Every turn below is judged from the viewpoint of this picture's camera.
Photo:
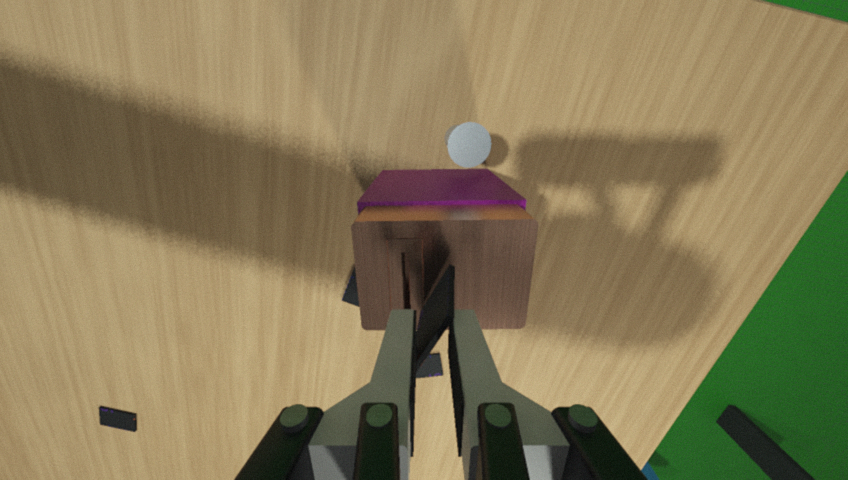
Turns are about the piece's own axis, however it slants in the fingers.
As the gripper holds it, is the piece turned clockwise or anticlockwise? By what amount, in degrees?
Clockwise, 27 degrees
